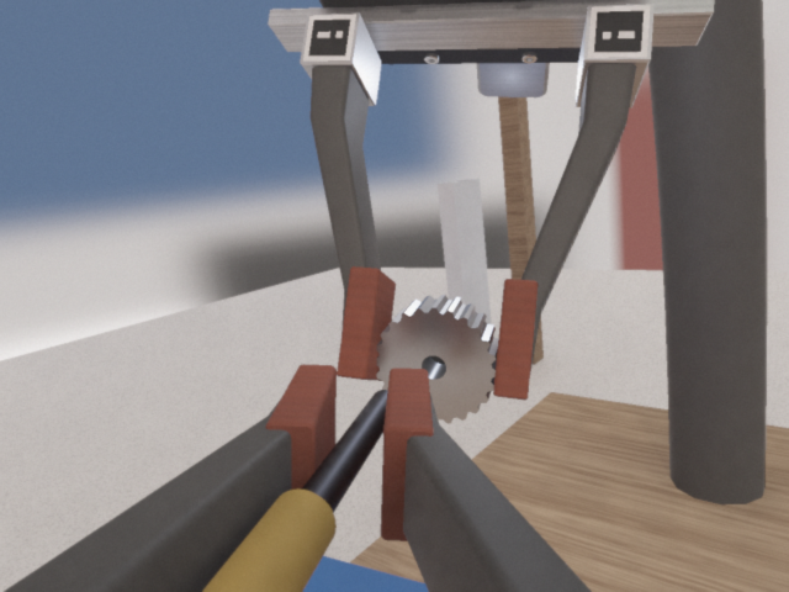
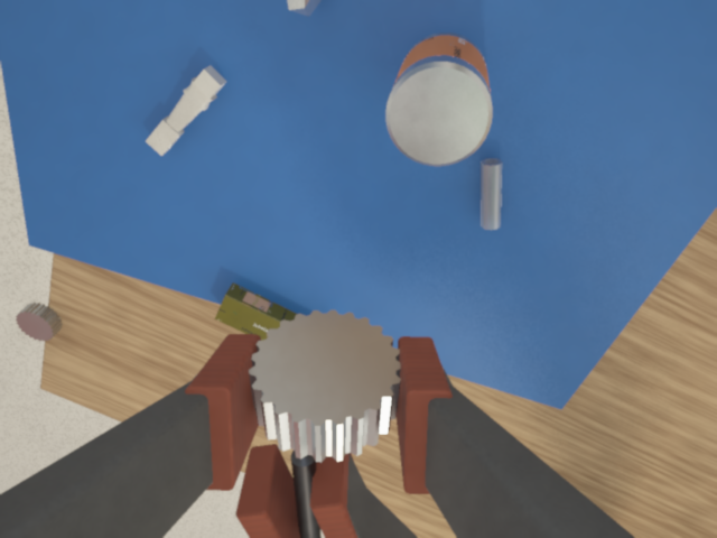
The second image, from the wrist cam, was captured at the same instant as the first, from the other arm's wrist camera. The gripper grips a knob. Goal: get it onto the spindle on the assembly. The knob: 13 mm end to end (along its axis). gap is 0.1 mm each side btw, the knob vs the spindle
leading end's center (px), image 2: (326, 397)
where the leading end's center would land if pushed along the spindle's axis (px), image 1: (416, 398)
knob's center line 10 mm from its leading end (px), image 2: (326, 370)
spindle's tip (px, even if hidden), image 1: (386, 400)
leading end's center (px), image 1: (433, 367)

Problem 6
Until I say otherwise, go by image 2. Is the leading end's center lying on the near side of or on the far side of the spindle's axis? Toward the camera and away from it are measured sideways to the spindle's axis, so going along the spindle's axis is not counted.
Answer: near side

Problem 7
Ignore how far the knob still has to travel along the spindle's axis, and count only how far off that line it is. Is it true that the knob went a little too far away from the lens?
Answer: No
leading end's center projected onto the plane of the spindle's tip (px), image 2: (329, 457)

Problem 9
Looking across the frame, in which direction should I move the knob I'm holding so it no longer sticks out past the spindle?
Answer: To the left.

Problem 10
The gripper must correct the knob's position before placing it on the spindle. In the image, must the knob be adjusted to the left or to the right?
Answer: To the left
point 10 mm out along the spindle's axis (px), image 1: (396, 386)
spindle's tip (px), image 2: (302, 452)

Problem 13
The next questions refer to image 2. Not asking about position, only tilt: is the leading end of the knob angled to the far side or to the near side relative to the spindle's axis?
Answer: far side

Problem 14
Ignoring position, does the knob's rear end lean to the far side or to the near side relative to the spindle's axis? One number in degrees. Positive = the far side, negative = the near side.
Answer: -4

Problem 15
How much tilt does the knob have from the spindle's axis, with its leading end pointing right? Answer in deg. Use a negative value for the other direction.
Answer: -1
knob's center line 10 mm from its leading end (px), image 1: (440, 354)
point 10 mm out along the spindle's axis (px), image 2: (300, 428)
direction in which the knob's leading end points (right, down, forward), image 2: [-0.03, 0.79, 0.61]

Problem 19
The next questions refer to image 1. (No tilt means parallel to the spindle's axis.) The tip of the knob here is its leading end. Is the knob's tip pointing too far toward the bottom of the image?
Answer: Yes

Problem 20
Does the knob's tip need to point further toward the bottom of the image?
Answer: No
